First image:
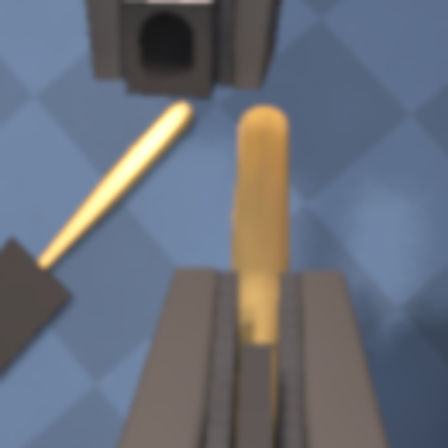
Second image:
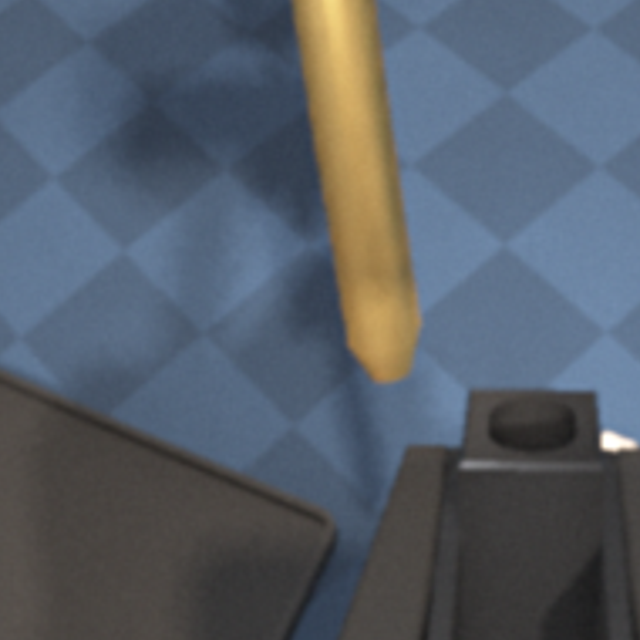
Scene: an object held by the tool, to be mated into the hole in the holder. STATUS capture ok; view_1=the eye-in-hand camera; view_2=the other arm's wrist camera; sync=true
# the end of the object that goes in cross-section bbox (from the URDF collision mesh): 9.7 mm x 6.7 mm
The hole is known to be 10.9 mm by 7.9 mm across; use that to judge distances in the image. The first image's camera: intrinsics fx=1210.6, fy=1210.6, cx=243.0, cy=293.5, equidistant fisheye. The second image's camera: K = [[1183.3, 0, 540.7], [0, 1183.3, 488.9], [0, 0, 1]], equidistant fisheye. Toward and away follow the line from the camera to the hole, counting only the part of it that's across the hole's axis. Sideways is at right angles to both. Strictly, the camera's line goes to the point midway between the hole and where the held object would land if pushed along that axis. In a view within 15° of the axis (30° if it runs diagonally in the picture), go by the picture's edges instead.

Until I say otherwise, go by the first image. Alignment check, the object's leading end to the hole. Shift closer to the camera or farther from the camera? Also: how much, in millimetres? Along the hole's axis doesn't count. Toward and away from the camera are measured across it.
Closer, 6 mm
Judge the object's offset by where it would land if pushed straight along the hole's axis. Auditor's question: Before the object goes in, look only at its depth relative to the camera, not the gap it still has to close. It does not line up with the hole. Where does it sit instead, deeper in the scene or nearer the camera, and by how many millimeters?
Deeper in the scene, 6 mm
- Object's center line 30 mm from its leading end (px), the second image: (343, 65)
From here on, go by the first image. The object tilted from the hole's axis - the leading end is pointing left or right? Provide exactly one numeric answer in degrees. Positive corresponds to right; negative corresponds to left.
-6
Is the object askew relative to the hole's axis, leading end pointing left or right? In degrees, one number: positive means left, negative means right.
+6
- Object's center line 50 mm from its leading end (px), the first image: (258, 328)
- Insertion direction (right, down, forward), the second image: [-0.01, 0.87, 0.50]
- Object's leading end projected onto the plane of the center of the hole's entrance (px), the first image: (264, 126)
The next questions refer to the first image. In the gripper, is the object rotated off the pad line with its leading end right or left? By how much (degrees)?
0°
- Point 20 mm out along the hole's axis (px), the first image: (135, 106)
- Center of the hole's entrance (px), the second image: (532, 423)
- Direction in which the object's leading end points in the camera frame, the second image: [0.09, 0.86, 0.50]
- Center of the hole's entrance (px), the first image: (166, 47)
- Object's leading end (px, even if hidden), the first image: (264, 127)
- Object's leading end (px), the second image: (391, 369)
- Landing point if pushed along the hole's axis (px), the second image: (391, 372)
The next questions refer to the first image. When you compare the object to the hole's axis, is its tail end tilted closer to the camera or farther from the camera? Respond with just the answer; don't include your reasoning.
Closer
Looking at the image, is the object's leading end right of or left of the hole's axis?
Right
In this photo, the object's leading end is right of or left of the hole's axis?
Right
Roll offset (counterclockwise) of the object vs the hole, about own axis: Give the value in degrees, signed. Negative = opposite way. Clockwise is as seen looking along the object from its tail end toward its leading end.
0
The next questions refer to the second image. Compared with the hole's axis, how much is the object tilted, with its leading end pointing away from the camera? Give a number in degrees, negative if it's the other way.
0
